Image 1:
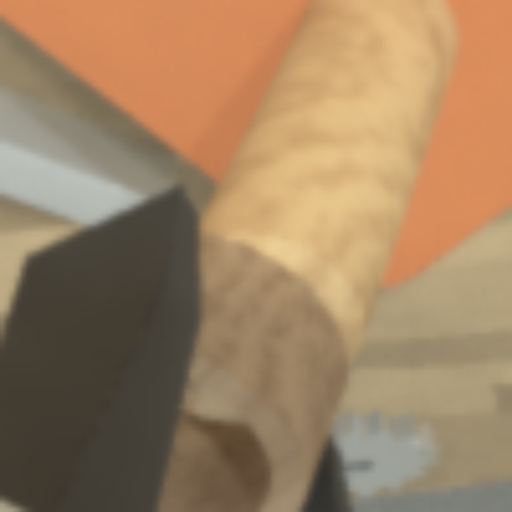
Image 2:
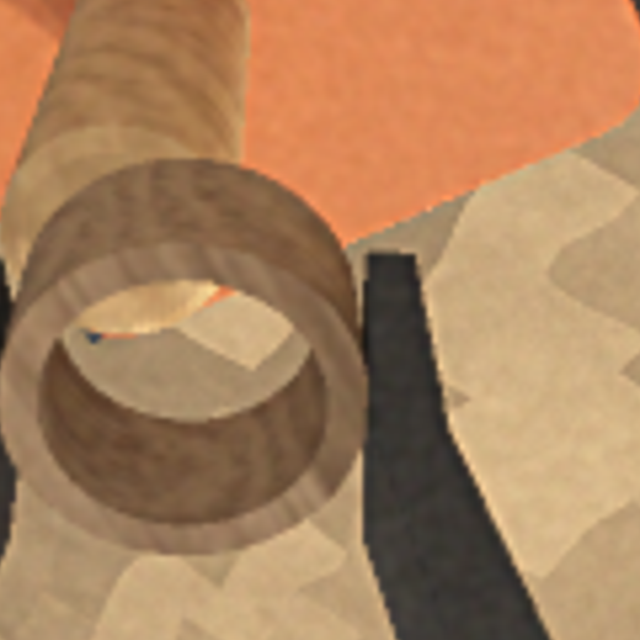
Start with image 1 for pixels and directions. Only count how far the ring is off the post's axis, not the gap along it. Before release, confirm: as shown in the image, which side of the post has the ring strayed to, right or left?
Left

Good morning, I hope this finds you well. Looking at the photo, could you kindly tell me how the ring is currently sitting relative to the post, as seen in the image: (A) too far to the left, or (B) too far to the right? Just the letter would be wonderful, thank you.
A

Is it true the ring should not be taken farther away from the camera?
No

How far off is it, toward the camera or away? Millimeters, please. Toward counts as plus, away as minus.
+6.3 mm
